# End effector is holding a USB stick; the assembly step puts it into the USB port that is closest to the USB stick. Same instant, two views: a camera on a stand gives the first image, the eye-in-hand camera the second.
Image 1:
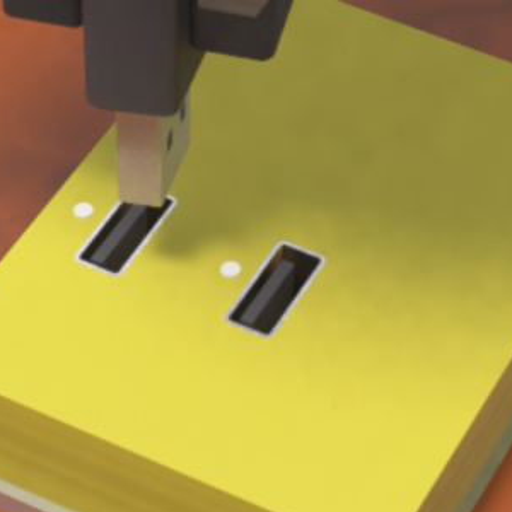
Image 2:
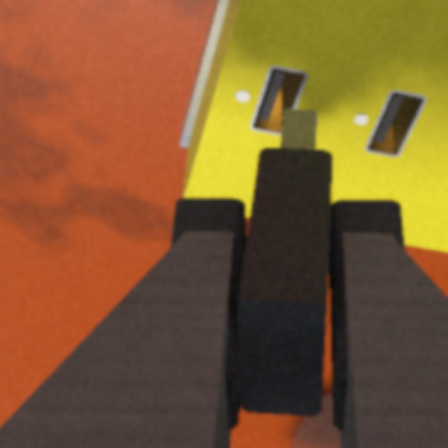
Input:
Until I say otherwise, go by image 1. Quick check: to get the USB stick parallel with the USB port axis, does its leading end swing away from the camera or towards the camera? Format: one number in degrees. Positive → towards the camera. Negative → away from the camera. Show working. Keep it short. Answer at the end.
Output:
If it were straight, the USB stick would be seen about 47° from end-on
It's seen about 56° from end-on
Its tail end leans 56 - 47 = 9° away from the camera, so its leading end points towards the camera
Final answer: -9
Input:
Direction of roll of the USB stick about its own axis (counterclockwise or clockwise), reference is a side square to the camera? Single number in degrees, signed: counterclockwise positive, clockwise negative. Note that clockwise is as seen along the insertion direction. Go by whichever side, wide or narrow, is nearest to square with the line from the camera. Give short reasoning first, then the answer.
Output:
Across its leading end, its midline runs from (133, 169) to (176, 175)
Square to the camera, that would run from (133, 172) to (177, 171)
So it's rolled about 15° clockwise
Final answer: -15
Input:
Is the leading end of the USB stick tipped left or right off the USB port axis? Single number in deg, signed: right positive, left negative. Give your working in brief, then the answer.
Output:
Leading end at (155, 172)
10 mm back along its center line: (153, 85)
If it were straight, that would be at (154, 96)
The difference has a component of 1.1 px left
At about 10.22 px/mm, that's 1.1 / 10.22 = 0.1 mm
Its tail end leans asin(0.1 / 10) = 1° that way, so its leading end points right
Final answer: 1
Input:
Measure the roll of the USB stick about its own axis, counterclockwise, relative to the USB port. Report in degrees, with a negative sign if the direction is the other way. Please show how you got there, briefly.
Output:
Across its leading end, its midline runs from (133, 169) to (176, 175)
Matched to the USB port, that would run from (135, 166) to (174, 178)
So it's rolled about 14° counterclockwise
Final answer: 14
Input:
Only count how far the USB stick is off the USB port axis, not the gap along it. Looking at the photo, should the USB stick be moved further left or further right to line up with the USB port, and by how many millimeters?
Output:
Further left, 3.0 mm
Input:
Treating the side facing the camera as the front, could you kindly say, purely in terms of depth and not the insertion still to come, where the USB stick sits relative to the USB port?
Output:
In front of it
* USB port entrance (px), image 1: (126, 229)
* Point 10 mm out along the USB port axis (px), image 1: (124, 158)
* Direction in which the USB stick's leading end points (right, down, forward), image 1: [0.01, 0.69, 0.72]
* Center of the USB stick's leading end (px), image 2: (299, 144)
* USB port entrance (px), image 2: (278, 101)
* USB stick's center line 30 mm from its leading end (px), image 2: (286, 304)
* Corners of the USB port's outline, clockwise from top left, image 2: (272, 67), (305, 74), (283, 134), (252, 128)
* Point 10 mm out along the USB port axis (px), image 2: (277, 152)
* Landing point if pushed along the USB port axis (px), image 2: (299, 101)
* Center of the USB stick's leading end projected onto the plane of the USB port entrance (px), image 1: (155, 233)
